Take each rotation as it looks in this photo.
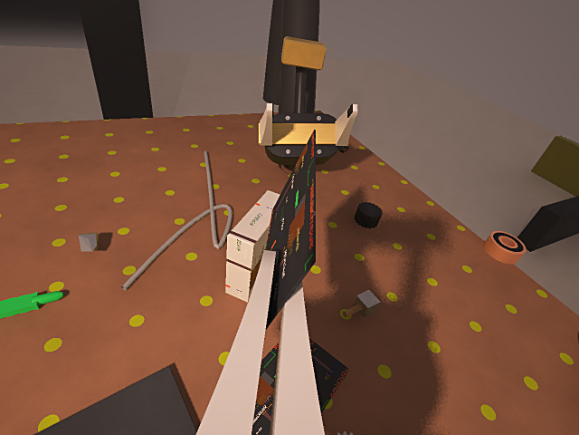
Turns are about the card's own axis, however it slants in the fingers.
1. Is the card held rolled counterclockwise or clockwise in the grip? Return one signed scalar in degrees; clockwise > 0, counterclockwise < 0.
17
